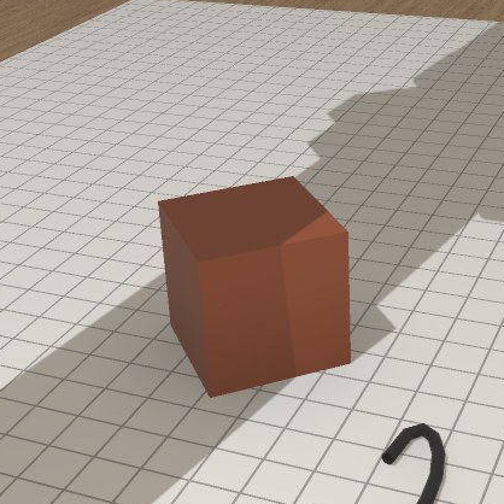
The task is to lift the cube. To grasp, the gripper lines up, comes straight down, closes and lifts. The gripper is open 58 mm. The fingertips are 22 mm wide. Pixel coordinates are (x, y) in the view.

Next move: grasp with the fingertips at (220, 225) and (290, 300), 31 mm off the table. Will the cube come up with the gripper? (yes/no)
yes
